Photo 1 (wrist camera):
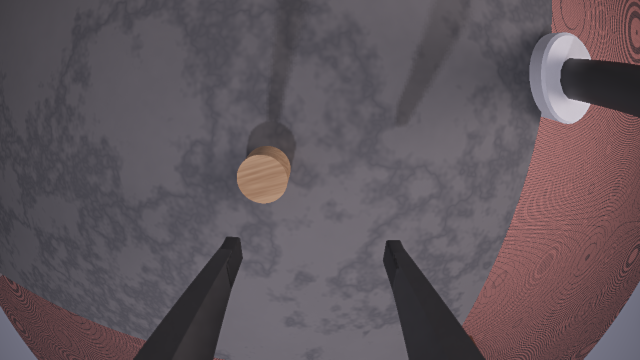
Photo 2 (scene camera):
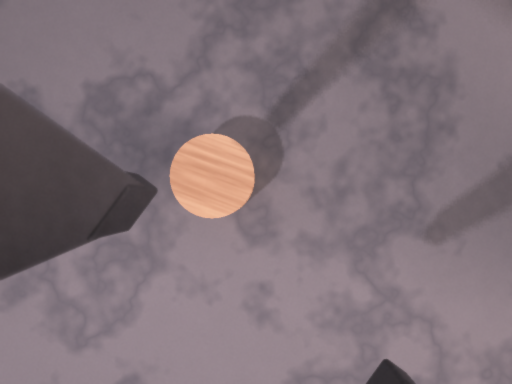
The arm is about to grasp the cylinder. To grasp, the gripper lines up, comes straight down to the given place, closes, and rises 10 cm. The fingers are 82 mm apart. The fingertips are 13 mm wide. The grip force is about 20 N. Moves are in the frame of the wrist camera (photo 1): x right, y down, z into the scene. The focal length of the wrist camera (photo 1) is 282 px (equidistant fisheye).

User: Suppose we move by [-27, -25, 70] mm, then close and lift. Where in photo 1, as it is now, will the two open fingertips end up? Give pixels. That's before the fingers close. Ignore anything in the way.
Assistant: [232, 197] and [332, 199]

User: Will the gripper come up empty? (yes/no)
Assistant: yes
